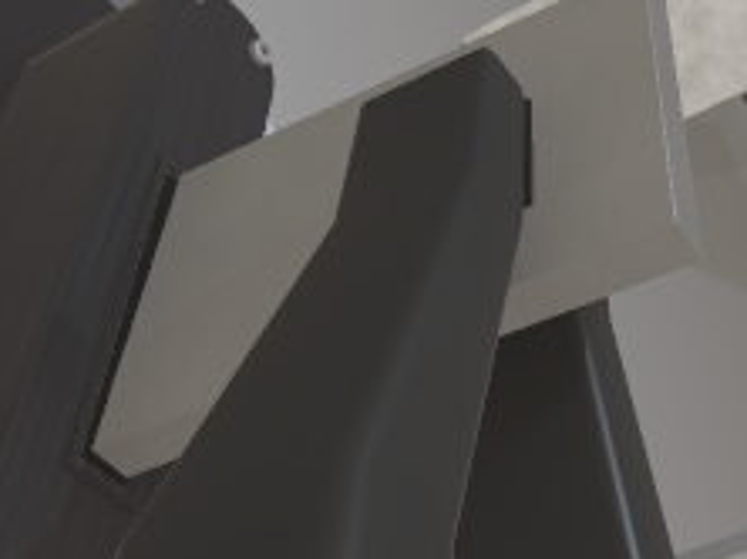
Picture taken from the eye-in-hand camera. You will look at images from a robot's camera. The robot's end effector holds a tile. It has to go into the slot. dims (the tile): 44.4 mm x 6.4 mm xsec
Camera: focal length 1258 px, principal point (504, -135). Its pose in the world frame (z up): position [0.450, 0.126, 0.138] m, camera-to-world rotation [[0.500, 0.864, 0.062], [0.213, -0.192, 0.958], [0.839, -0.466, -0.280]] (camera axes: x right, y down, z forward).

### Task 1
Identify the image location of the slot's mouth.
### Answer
(151, 312)

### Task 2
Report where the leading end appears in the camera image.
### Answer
(155, 311)

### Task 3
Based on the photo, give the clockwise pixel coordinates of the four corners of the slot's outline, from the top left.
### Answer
(169, 170), (203, 201), (129, 488), (84, 455)

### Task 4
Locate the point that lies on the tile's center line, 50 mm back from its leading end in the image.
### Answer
(471, 177)

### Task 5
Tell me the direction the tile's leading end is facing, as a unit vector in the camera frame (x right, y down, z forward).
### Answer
[-0.86, 0.43, 0.28]

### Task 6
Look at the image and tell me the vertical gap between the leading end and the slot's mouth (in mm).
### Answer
0.7 mm

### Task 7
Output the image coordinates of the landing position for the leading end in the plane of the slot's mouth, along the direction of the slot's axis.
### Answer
(151, 313)

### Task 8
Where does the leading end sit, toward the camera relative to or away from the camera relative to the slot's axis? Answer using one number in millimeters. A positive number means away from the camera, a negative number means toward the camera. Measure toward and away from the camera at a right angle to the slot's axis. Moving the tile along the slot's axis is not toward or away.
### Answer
0.0

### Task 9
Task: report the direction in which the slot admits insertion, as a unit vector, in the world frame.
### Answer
[0.00, 0.00, -1.00]

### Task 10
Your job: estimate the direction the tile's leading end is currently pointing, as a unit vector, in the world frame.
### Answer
[-0.04, 0.01, -1.00]

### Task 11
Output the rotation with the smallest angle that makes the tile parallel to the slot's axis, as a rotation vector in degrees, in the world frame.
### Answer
[0, -2, 0]

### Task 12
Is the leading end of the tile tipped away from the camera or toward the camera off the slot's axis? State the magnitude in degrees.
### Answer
0 degrees
